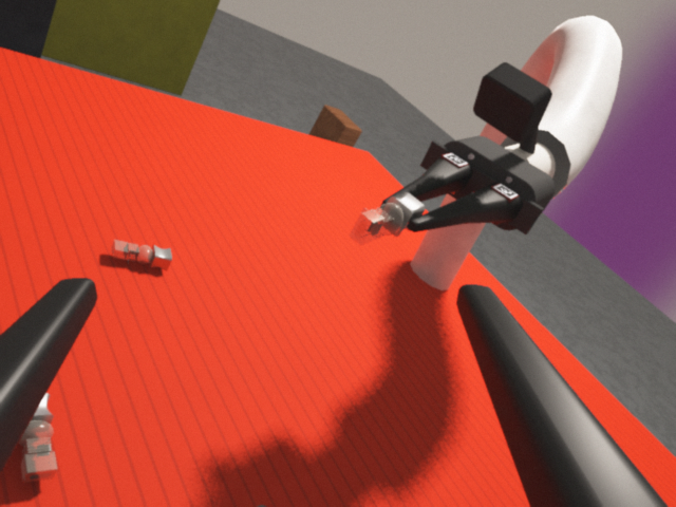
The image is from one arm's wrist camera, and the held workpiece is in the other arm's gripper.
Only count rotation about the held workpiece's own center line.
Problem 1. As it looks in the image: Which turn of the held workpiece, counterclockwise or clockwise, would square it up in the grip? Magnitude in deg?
Counterclockwise, 4°
